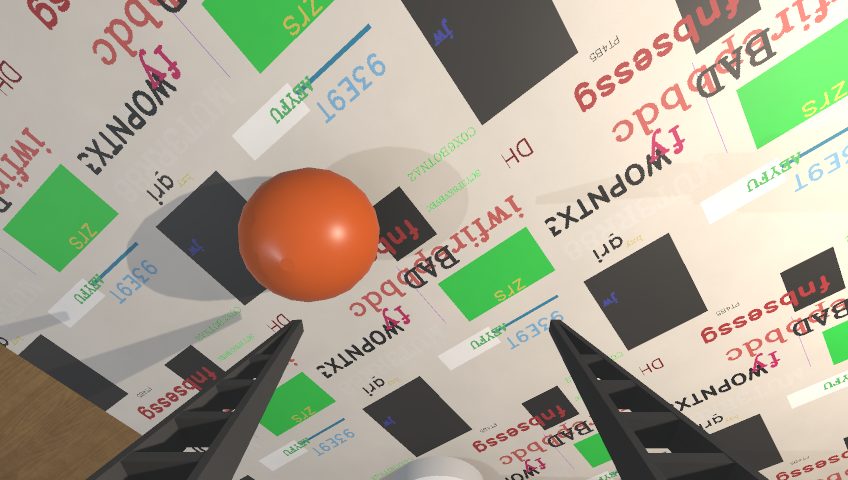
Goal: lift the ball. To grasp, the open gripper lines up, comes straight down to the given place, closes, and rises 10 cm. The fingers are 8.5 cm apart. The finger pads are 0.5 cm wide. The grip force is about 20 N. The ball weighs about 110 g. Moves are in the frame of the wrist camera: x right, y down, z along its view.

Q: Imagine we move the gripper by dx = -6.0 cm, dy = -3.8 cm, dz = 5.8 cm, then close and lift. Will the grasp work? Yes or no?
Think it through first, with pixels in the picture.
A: Open fingertips: (229, 224) and (392, 223)
Their height above the table: 3.8 cm
Way in: clear.
The fingers overlap it by 3.2 cm from their tips.
Width at the pads: 6.8 cm
Once gripped, the pads press on it about 15° from head-on.
Weight: about 110 g
Center of mass: (313, 234), 0.8 cm horizontally from the middle of where it's gripped
The pads can hold that.
Answer: Yes

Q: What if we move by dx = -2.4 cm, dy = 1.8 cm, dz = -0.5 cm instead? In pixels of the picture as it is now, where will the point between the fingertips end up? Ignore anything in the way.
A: (351, 383)
